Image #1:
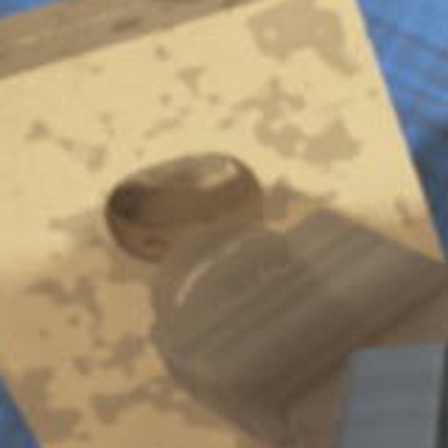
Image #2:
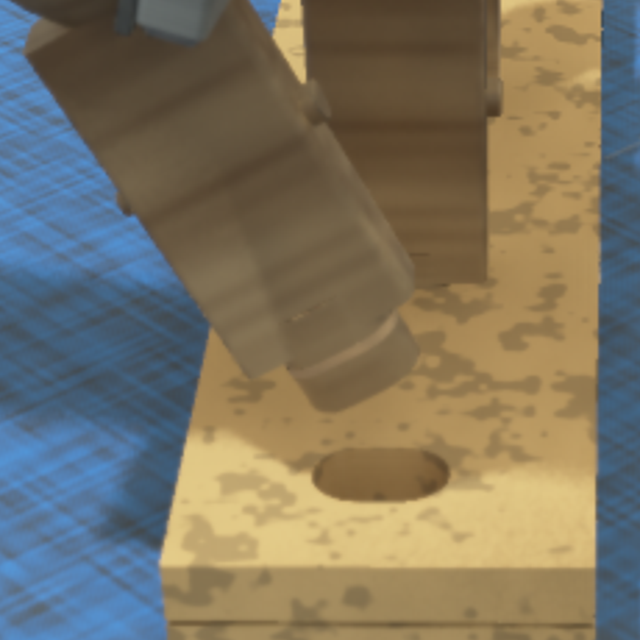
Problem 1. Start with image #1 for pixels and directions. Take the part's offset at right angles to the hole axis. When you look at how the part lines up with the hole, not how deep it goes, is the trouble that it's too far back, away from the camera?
Yes
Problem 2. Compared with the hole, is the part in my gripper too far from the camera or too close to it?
It's too far from the camera.
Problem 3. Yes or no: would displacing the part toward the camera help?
Yes
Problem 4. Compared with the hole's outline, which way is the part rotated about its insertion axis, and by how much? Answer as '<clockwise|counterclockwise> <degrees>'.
counterclockwise 2.4
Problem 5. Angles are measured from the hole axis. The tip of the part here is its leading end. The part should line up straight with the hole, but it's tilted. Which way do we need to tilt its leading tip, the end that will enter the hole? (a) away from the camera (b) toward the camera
b
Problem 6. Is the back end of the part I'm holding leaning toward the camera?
Yes.
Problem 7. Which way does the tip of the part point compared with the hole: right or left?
Left
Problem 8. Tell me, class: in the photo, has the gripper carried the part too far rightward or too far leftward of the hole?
It has carried it too far rightward.
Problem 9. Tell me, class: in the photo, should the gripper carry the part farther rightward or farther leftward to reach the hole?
It should carry it farther leftward.
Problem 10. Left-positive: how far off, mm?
-1 mm
